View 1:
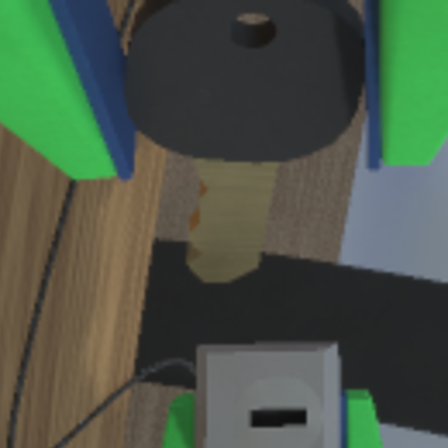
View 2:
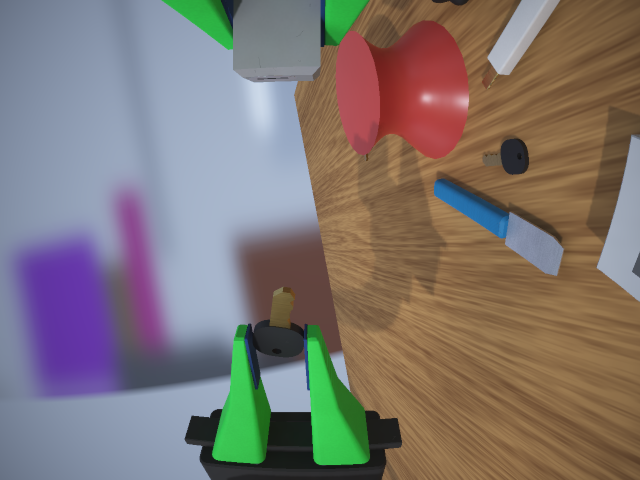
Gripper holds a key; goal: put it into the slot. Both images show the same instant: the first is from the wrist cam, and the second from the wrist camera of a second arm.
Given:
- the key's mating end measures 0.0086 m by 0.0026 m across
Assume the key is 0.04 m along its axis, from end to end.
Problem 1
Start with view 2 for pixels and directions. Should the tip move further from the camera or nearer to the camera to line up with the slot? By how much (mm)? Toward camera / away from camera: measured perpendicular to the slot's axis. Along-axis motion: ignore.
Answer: 1 mm further

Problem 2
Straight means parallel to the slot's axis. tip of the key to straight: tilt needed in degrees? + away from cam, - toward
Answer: +19°

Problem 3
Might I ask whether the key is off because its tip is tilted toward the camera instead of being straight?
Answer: Yes

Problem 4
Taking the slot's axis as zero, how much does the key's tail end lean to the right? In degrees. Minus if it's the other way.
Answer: -8

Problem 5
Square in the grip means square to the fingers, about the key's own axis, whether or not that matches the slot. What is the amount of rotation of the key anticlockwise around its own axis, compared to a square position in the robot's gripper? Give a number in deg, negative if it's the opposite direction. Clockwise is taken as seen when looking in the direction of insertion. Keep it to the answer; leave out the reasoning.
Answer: +2

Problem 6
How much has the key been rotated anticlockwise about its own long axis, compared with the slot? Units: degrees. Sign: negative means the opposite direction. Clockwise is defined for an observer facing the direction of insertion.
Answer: 0
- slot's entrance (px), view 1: x=278, y=417
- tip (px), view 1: x=215, y=273
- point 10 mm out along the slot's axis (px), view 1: x=274, y=401
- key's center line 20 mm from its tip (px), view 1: x=233, y=145
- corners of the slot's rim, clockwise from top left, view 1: x=250, y=409, x=306, y=408, x=306, y=426, x=250, y=427
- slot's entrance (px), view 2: x=272, y=78
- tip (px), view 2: x=286, y=289
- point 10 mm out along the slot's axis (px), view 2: x=273, y=111
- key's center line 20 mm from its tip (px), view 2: x=280, y=325
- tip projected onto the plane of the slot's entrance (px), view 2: x=280, y=77
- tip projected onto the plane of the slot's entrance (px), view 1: x=262, y=424

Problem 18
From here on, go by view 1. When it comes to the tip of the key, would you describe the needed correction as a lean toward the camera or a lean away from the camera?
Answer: Away

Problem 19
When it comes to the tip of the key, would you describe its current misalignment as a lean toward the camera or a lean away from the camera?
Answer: Toward
